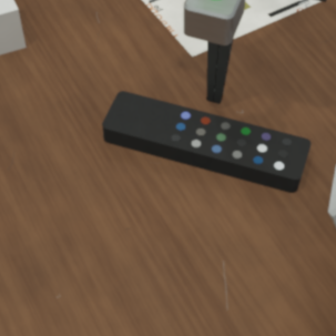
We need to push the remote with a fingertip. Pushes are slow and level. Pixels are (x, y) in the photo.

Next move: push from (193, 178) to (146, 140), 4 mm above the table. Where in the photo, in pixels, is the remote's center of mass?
(205, 140)

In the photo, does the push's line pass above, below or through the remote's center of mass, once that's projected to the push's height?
Below it

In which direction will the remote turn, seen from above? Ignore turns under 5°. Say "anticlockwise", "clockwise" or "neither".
clockwise
